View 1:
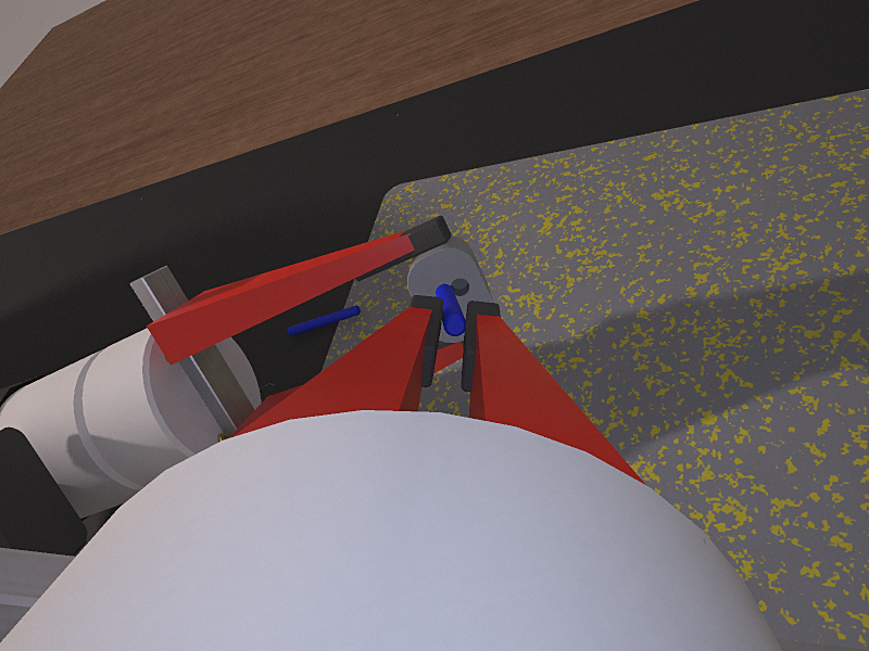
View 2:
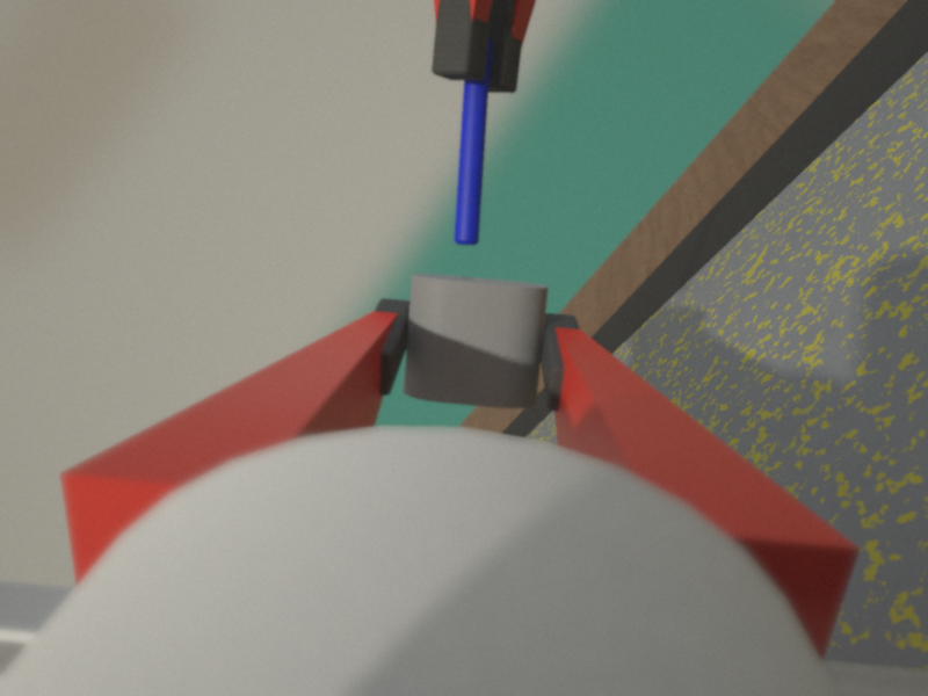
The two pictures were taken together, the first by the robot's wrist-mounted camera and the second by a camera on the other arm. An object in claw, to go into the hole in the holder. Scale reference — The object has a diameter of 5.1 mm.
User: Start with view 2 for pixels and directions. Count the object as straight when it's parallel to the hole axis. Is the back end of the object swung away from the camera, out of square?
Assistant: Yes
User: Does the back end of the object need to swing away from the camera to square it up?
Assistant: No
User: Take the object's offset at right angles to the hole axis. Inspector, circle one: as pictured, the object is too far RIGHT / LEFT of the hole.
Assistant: Left
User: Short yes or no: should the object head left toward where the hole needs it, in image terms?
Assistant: No
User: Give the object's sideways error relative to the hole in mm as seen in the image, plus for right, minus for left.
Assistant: -2 mm
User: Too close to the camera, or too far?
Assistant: Too close.
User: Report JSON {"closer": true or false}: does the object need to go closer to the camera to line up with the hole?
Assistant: {"closer": false}
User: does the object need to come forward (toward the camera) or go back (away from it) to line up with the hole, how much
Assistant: back, 4 mm
